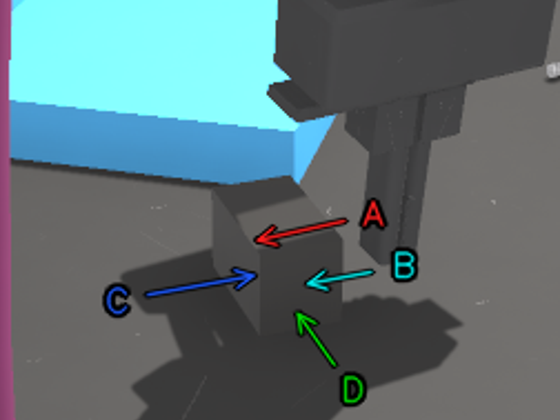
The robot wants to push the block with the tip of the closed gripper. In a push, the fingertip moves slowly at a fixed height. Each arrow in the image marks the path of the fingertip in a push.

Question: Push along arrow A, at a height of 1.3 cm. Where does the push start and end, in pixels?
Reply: From [345, 221] to [258, 240]

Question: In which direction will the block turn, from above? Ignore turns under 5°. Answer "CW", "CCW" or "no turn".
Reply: CCW
